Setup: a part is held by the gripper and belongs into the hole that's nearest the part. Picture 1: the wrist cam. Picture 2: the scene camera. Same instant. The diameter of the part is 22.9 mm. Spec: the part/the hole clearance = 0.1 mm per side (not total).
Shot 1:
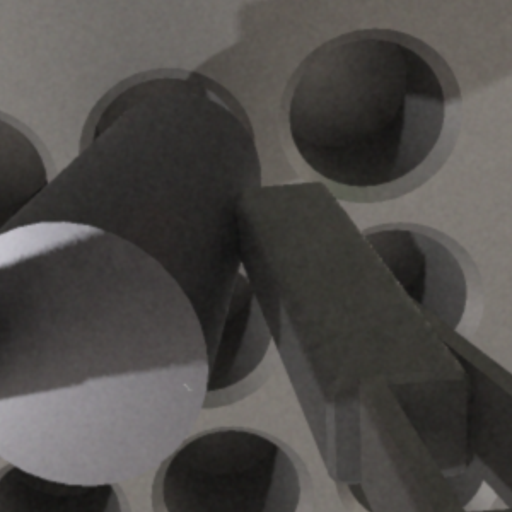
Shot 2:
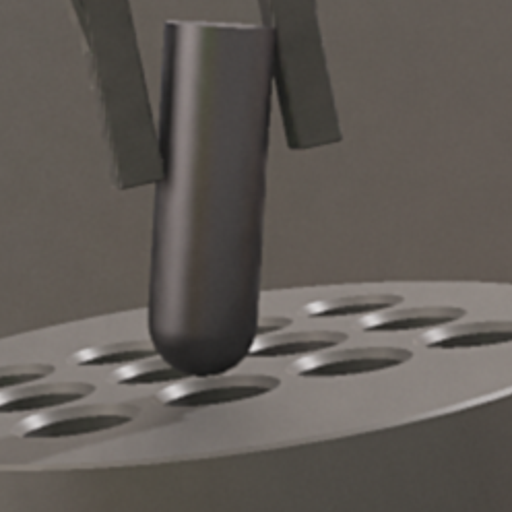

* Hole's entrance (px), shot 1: (166, 154)
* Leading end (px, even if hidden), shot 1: (188, 157)
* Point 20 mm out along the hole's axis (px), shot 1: (172, 197)
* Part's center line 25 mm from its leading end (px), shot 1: (161, 201)
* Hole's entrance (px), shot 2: (216, 390)
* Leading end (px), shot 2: (199, 375)
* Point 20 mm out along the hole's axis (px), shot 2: (201, 295)
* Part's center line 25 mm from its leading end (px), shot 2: (206, 255)
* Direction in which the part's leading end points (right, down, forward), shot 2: [-0.05, 1.00, 0.05]
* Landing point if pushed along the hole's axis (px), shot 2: (202, 393)
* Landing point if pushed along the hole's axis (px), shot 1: (187, 149)
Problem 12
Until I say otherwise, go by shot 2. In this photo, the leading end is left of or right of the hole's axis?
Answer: Left
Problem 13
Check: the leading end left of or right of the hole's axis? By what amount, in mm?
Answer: 3 mm left
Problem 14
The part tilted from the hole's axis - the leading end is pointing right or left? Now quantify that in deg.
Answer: 12 deg left
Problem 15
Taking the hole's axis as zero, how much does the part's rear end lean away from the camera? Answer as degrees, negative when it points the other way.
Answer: -2
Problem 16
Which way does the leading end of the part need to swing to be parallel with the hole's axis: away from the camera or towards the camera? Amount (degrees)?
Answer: 2 deg towards
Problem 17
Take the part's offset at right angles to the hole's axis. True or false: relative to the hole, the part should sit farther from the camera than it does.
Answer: True
